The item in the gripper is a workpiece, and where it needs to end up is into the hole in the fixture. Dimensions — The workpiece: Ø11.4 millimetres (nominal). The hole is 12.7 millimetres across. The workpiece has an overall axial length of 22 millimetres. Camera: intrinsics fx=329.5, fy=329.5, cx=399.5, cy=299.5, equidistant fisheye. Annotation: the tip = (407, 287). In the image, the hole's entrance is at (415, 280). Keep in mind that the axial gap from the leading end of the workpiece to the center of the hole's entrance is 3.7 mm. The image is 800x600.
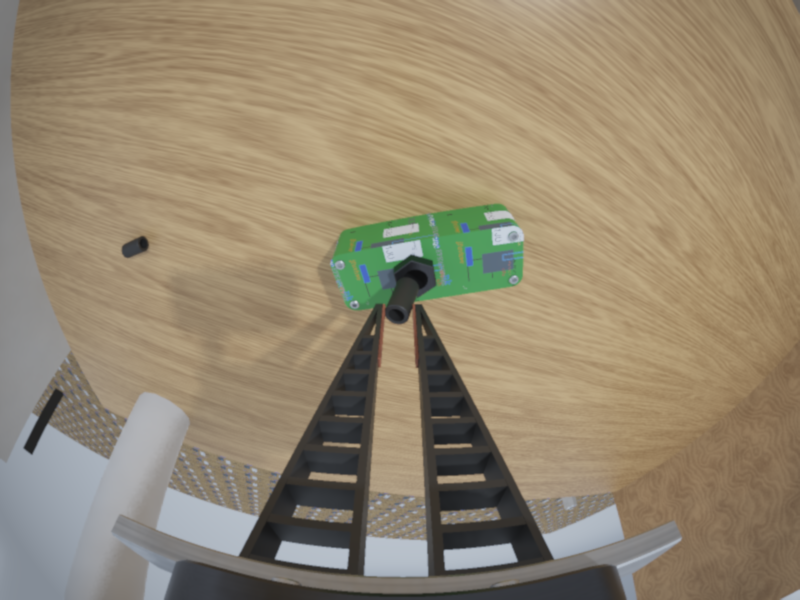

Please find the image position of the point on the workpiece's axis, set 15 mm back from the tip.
(400, 305)
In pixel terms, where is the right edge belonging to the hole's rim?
(428, 279)
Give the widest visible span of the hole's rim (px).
25
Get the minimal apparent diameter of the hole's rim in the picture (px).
21
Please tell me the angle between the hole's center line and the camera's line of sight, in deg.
35.5
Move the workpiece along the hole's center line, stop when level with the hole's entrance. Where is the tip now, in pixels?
(407, 282)
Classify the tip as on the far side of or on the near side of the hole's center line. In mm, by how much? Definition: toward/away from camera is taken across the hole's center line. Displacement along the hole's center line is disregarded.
1.4 mm to the far side
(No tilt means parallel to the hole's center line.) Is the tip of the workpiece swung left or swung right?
It's swung right.
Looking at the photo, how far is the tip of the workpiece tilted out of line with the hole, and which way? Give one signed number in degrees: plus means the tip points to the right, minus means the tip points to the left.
14.0°
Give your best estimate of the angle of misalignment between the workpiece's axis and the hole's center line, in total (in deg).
14.1
